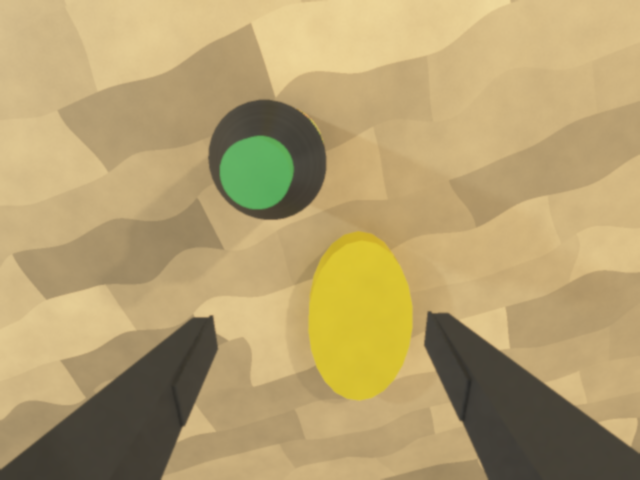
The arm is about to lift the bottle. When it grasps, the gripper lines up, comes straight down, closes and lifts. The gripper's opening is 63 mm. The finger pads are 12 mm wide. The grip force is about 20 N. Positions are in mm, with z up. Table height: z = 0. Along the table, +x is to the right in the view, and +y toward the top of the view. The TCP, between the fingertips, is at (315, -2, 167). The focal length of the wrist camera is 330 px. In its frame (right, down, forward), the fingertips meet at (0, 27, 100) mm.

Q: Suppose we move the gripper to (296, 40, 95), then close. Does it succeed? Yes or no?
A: Yes
